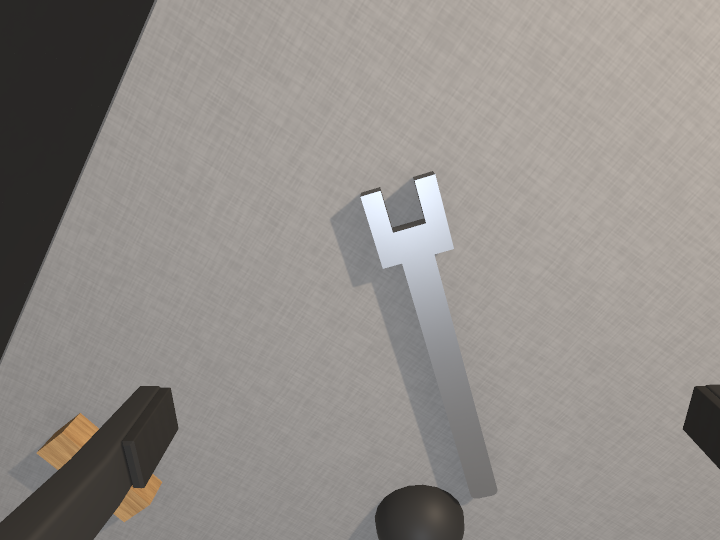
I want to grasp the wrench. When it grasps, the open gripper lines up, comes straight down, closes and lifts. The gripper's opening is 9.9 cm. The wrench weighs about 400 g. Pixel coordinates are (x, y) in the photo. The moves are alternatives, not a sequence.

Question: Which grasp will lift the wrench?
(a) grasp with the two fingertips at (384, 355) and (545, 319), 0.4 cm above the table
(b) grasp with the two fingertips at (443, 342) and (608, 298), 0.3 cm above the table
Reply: (a)

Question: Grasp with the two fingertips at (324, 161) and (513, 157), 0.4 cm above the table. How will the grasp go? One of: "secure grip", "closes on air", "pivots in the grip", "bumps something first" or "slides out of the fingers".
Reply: closes on air

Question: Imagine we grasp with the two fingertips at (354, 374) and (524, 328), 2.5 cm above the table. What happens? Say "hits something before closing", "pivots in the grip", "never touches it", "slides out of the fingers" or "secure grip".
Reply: never touches it
